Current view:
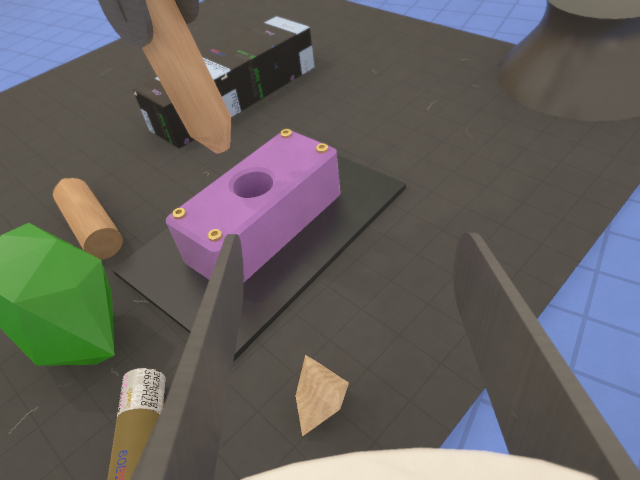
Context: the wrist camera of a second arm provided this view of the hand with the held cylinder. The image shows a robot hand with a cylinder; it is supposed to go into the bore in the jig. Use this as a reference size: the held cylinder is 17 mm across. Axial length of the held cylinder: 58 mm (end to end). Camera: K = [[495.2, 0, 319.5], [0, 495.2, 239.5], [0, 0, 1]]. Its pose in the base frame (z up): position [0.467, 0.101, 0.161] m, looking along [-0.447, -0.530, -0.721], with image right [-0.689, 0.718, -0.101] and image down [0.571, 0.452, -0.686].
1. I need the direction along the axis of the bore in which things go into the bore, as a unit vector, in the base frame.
[0.00, 0.00, -1.00]
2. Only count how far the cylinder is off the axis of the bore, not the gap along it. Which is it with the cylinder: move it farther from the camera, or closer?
Move it farther from the camera, 2.3 mm.
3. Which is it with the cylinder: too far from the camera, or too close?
Too close to the camera, 2.3 mm.
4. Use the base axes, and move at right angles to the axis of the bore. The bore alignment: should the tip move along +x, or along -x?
-x
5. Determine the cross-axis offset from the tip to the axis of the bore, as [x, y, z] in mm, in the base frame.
[-8.0, 1.9, 0.0]
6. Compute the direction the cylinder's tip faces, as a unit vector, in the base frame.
[-0.04, 0.30, -0.95]
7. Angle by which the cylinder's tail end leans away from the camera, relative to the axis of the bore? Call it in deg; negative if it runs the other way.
+14.2
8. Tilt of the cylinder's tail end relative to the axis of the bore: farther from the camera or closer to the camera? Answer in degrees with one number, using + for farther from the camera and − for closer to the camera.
+14.2
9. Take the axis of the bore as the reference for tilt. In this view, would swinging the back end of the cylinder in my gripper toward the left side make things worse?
Yes
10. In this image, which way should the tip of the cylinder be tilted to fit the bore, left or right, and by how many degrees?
Left, 10.9 degrees
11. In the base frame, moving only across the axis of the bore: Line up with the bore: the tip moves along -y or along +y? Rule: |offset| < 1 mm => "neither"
+y
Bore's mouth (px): (252, 181)
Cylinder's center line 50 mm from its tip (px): (155, 18)
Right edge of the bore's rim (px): (272, 176)
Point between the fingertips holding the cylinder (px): (159, 32)
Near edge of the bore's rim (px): (255, 194)
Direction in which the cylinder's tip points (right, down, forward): [0.34, 0.77, 0.54]
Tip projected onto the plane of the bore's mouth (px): (234, 190)
